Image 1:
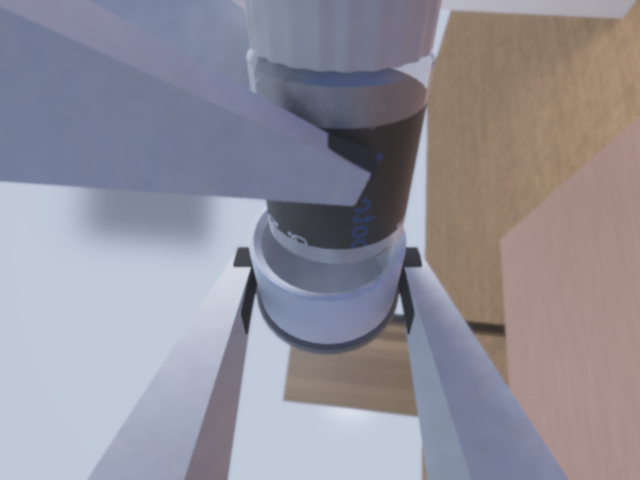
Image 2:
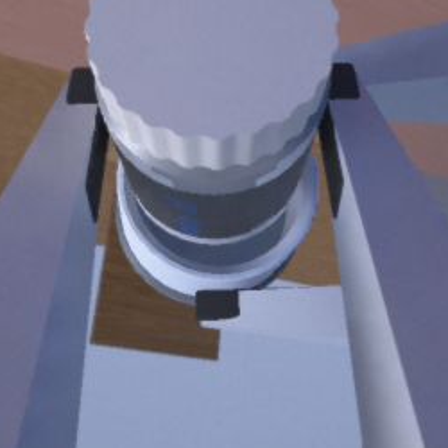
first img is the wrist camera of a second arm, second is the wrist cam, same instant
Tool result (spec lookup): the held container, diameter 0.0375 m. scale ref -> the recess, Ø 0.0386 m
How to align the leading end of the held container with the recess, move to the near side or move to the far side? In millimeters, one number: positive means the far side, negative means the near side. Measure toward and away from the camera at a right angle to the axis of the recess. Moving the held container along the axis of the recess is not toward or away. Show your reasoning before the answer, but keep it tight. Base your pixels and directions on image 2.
Image 2: leading end at (214, 160), recess at (219, 176)
Image 1: leading end at (336, 221), recess at (327, 233)
Let g be the gap along the axis, d the offset away from image 2's camera, and s the offset to the right in image 2
s ≈ -2.1 mm
In image 2 it looks 2.9 mm out along the axis: 0.32 g + 0.95 d + 0.02 s = 2.9
In image 1 it looks 3.5 mm out along the axis: 0.68 g - 0.21 d - 0.7 s = 3.5
Solving: g = 3.6 mm, d = 1.9 mm
Answer: -1.9
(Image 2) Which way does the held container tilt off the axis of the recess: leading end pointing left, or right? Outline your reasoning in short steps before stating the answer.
Leading end at (214, 160)
50 mm back along its center line: (212, 48)
If it were straight, that would be at (243, 50)
The difference has a component of 30.7 px left
At about 6.62 px/mm, that's 30.7 / 6.62 = 4.6 mm
Its back end leans asin(4.6 / 50) = 5° that way, so its leading end points right
Answer: Right
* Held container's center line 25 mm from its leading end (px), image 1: (338, 139)
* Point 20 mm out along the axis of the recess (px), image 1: (327, 178)
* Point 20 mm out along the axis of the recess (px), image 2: (229, 144)
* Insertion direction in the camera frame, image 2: [-0.09, 0.44, 0.89]
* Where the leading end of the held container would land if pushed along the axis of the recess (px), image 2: (212, 165)
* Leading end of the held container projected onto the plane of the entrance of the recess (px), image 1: (335, 229)
